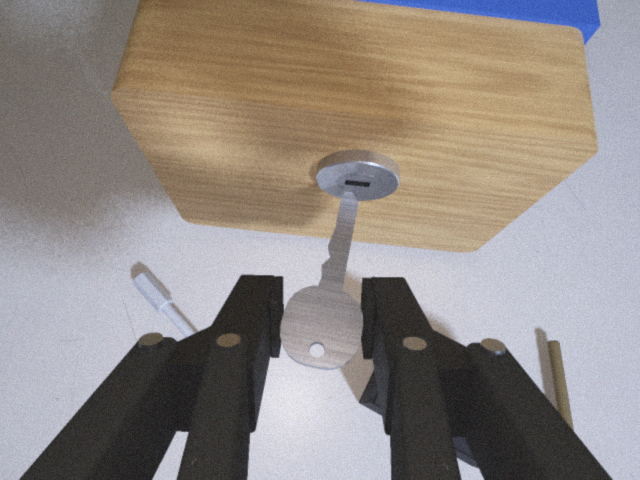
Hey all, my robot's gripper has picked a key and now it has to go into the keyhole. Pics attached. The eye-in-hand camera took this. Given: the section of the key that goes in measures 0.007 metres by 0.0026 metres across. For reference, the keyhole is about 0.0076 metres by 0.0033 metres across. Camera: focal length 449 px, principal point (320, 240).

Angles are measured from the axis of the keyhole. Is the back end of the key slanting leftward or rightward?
It slants leftward.
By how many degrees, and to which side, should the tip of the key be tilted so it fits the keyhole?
6° to the left
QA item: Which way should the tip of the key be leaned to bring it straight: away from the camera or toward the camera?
The tip should be leaned 4° toward the camera.
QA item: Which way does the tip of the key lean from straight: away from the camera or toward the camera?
The tip leans 4° away from the camera.
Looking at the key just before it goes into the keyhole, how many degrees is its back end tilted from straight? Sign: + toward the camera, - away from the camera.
+4°
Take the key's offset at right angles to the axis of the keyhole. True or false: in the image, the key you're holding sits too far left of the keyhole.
True
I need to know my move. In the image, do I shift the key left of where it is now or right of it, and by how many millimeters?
Right of it, 2 mm
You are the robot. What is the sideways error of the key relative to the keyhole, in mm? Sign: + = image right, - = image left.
-2 mm
